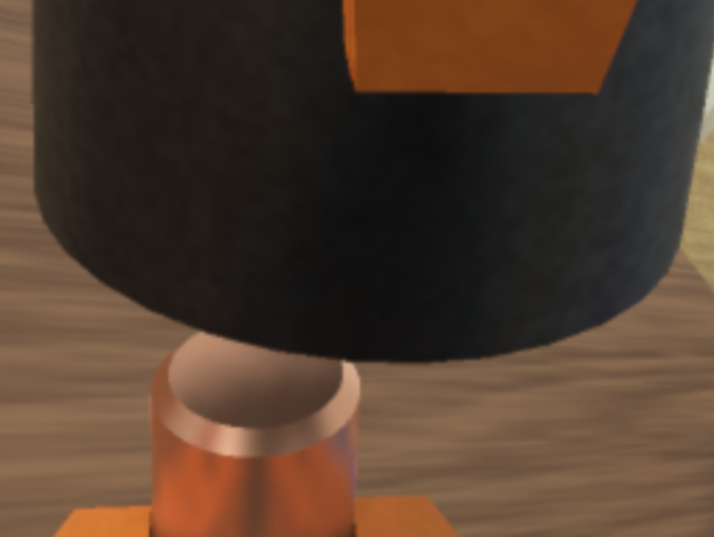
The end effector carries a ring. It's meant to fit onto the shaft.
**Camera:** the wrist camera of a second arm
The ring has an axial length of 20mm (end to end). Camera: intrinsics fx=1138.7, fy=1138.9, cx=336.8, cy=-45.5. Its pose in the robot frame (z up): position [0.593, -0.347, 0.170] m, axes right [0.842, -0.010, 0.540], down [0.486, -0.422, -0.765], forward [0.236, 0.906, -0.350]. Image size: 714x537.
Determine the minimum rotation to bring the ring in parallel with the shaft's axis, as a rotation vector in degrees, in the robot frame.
[-1, -2, 0]

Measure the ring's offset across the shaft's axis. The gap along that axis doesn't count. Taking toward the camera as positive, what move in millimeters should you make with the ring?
2.0 mm

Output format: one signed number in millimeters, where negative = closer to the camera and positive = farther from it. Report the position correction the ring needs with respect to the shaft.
-2.0

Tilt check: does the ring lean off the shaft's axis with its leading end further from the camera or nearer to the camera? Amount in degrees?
further, 1 degree

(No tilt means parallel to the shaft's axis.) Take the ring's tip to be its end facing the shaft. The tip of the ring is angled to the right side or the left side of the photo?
It is angled to the left side.

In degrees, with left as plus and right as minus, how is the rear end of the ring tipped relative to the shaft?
-2°

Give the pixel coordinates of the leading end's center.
[357, 168]

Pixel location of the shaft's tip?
[256, 369]

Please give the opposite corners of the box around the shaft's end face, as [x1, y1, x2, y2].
[168, 318, 343, 428]

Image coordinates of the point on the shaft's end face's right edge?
[343, 371]

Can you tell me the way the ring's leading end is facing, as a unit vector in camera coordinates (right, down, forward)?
[-0.07, 0.96, 0.29]

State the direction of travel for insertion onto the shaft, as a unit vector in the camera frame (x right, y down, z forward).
[-0.04, 0.96, 0.28]

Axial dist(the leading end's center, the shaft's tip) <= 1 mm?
no

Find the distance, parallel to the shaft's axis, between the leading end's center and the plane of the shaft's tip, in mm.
12.2 mm

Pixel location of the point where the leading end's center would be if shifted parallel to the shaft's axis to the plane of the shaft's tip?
[349, 351]
